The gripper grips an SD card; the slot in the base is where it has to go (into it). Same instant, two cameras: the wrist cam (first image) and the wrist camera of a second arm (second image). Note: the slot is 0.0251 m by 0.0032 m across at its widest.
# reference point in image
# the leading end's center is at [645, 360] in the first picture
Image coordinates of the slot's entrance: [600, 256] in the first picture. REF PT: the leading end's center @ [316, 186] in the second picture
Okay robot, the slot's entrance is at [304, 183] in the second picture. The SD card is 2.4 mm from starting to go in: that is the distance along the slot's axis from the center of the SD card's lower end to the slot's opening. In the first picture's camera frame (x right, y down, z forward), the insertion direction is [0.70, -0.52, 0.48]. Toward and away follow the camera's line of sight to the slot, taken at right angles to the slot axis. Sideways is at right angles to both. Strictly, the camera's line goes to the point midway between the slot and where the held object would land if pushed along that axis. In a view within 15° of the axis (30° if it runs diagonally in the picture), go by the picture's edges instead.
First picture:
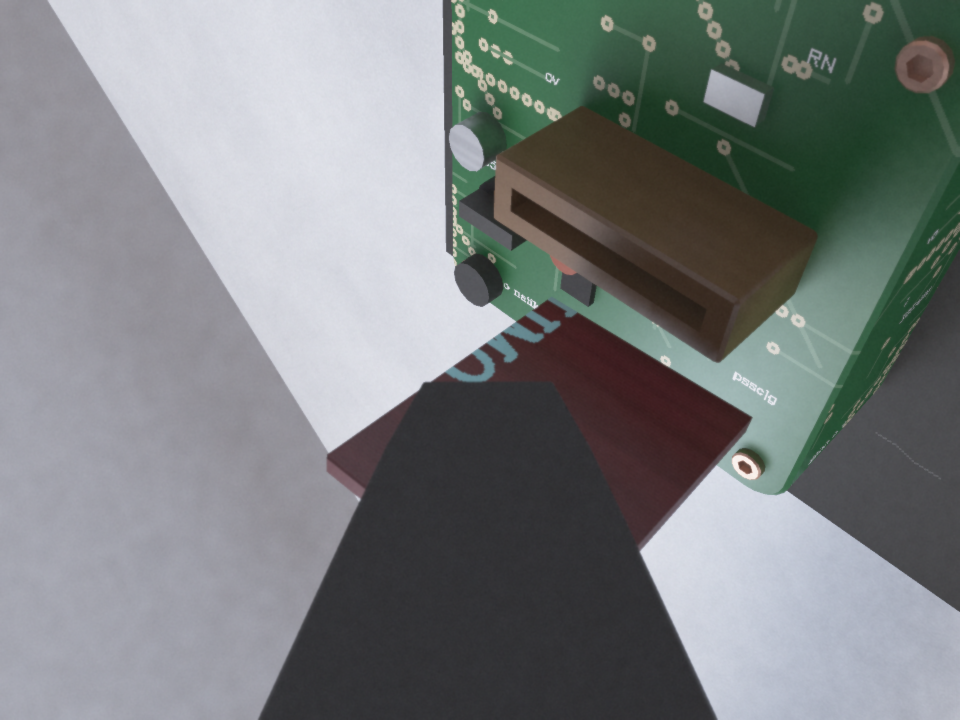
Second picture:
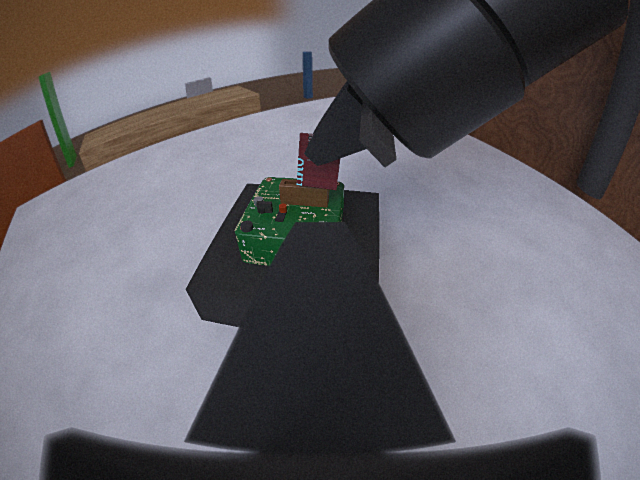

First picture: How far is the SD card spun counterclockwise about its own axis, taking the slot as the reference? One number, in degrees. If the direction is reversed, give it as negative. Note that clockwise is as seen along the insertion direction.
0
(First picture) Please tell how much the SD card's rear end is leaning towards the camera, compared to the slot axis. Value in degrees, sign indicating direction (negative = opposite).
9
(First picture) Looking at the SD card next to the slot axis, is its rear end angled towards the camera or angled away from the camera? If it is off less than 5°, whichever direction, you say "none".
towards
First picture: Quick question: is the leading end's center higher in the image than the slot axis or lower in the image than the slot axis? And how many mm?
lower, 11.0 mm
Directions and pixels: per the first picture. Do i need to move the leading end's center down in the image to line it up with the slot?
no
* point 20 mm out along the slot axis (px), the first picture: [458, 360]
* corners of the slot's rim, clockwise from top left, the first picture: [511, 187], [706, 309], [699, 332], [510, 211]
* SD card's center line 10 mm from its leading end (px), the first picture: [589, 409]
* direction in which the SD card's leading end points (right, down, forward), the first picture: [0.64, -0.46, 0.62]
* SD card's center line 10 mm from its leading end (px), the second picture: [317, 171]
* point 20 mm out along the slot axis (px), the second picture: [303, 154]
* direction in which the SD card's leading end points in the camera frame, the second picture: [-0.09, 0.82, 0.56]
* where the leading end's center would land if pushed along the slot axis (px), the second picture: [316, 190]
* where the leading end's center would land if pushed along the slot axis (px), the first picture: [659, 347]
